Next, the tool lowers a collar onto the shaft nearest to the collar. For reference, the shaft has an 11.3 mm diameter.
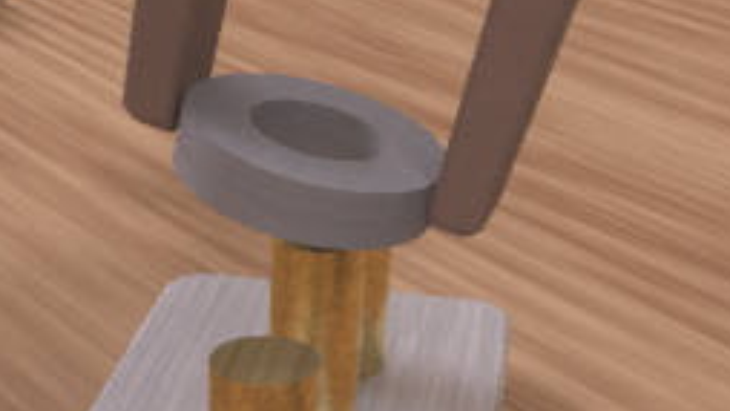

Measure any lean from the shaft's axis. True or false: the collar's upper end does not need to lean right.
true

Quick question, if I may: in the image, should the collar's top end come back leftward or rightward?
It should come back 11° leftward.

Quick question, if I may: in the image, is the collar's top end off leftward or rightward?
It is off 11° rightward.

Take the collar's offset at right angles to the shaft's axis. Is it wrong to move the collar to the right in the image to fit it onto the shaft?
No

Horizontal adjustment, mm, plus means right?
1.9 mm

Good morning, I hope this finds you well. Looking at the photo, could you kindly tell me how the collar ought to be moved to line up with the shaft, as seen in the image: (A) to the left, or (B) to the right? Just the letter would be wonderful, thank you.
B

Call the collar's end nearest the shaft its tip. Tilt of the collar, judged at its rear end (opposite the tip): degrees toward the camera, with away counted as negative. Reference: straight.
4°
